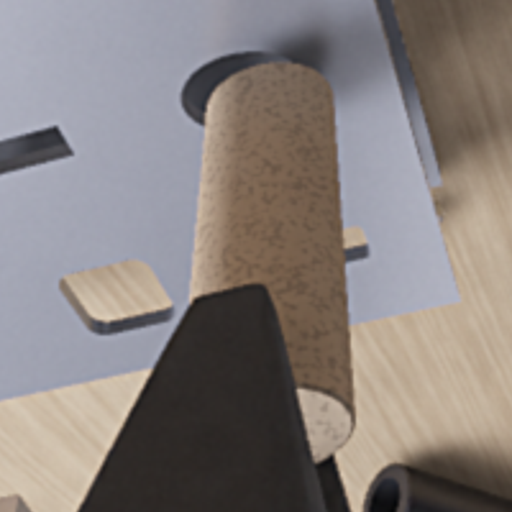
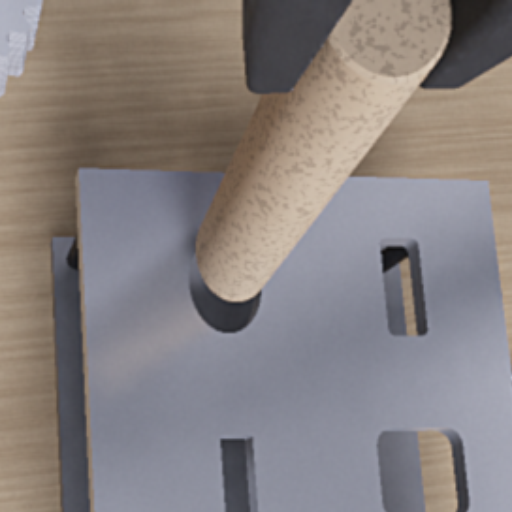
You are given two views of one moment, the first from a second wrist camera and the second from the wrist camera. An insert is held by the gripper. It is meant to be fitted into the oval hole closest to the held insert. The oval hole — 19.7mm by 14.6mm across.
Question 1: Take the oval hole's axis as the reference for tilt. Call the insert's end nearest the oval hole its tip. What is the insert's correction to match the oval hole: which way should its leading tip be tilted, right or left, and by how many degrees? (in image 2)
Left, 7 degrees
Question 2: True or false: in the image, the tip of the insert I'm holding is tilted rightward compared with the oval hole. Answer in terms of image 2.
True
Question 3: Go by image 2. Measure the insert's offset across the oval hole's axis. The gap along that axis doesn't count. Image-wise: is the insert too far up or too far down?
Too far up
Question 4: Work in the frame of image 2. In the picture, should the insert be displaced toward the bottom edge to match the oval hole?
Yes
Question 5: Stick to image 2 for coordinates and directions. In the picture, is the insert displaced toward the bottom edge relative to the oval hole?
No
